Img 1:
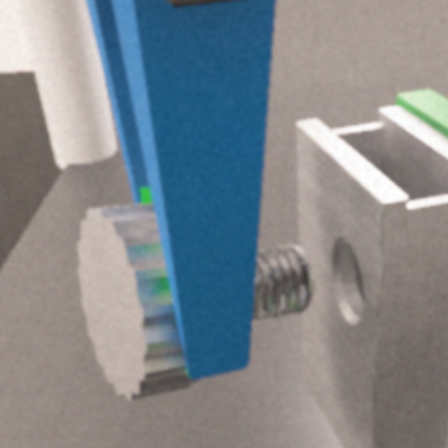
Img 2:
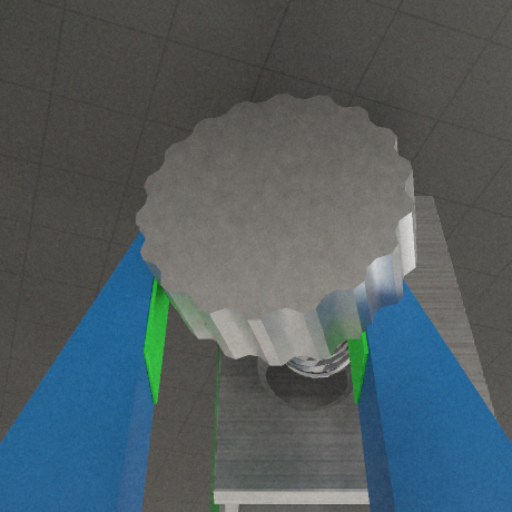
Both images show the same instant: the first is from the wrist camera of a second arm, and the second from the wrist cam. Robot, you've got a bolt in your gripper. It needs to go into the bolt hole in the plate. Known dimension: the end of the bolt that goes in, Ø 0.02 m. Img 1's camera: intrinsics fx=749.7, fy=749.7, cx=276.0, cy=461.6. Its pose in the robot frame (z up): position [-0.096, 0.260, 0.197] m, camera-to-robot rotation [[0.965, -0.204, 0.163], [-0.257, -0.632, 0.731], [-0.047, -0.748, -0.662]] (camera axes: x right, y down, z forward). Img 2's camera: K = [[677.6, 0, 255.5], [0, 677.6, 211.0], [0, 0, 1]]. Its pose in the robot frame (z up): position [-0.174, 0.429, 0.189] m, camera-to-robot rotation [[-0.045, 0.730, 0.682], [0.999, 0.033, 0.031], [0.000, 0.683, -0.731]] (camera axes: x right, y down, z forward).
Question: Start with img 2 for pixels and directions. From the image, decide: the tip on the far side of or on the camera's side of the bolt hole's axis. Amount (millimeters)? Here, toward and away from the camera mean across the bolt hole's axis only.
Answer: Camera's side, 3 mm

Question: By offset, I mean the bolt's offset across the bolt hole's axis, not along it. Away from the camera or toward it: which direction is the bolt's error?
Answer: Toward the camera.

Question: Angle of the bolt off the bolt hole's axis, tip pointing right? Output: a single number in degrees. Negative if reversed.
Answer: 11.2

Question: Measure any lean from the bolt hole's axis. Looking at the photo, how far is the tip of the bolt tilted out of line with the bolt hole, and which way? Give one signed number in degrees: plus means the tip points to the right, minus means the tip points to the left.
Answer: 11.2°

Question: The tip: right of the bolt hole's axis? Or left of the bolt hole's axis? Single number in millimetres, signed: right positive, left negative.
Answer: 2

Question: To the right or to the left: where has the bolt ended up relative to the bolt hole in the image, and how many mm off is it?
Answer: To the right, 2 mm

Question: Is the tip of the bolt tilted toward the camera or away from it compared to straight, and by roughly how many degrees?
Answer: Away from the camera, 11.3°

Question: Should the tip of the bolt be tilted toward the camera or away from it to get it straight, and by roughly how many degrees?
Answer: Toward the camera, 11.3°
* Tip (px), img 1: (297, 278)
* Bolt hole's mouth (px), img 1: (346, 281)
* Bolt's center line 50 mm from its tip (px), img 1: (133, 303)
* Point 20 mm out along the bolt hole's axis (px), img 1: (281, 294)
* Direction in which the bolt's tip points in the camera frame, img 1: [0.86, -0.24, 0.45]
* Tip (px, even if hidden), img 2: (318, 340)
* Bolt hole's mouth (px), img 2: (307, 365)
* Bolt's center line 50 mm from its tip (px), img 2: (277, 215)
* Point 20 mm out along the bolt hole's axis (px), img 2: (312, 316)
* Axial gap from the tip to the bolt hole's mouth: 15 mm
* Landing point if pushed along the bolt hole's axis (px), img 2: (314, 375)
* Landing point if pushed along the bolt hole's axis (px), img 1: (345, 269)

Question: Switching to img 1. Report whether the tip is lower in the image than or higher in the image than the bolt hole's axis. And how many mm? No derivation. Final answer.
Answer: Higher, 3 mm

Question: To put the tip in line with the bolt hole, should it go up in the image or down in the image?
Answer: Down
